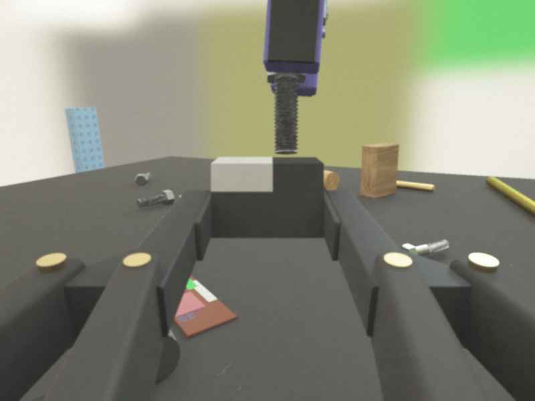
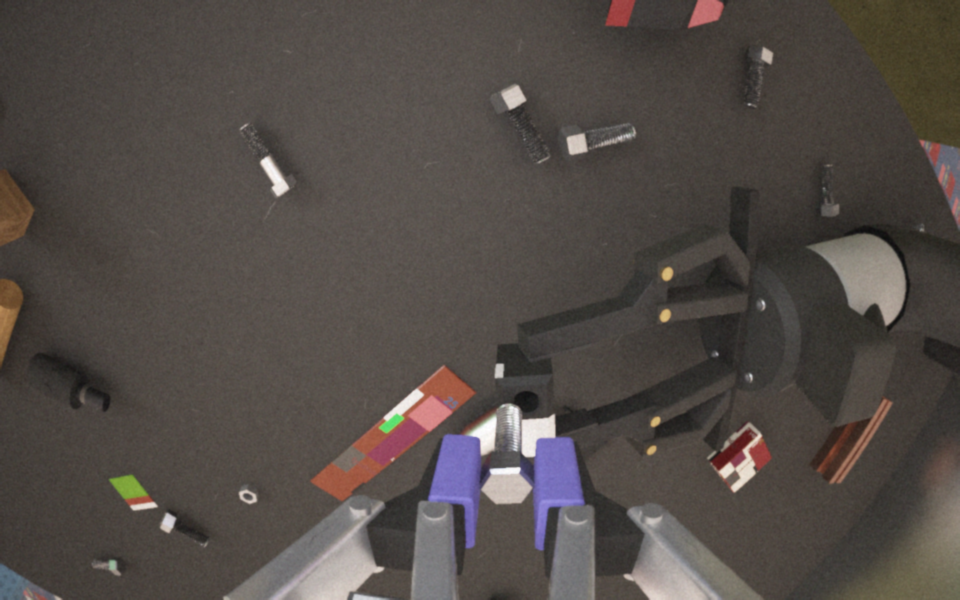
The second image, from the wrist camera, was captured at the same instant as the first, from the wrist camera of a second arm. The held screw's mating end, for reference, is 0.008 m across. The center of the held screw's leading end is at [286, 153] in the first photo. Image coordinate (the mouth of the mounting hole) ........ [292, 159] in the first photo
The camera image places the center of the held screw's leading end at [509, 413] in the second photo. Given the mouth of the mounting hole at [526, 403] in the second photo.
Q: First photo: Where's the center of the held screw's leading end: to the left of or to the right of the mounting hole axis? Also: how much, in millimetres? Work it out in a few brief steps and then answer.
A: Leading end at [286, 153], mounting hole at [292, 159]
Gap along the axis ≈ 2.6 mm
Pushed straight in, it lands at [286, 161]
Its miss has a component of 6.3 px left
Scale that way ≈ 3.13 px/mm
Offset = 6.3 / 3.13 = 2.0 mm
Answer: Left, 2.0 mm

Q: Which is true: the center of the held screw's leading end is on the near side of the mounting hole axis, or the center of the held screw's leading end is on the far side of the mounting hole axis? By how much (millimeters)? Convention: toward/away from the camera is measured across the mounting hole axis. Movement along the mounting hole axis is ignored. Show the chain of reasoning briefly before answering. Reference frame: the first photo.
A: The first photo: leading end at [286, 153], mounting hole at [292, 159]
The second photo: leading end at [509, 413], mounting hole at [526, 403]
Let g be the gap along the axis, d the offset away from the first photo's camera, and s the offset to the right in the first photo
s ≈ -2.0 mm
In the first photo it looks 2.0 mm out along the axis: 0.99 g - 0.11 d = 2.0
In the second photo it looks -5.2 mm across the axis (right is positive): -1.0 d + 0.03 s = -5.2
Solving: g = 2.6 mm, d = 5.1 mm
Answer: Far side, 5.1 mm
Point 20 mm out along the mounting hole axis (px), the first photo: [292, 95]
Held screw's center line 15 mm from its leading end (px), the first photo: [286, 107]
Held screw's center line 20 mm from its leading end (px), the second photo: [507, 458]
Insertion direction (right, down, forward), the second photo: [0.05, -0.37, 0.93]
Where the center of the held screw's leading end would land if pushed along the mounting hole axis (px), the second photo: [509, 408]
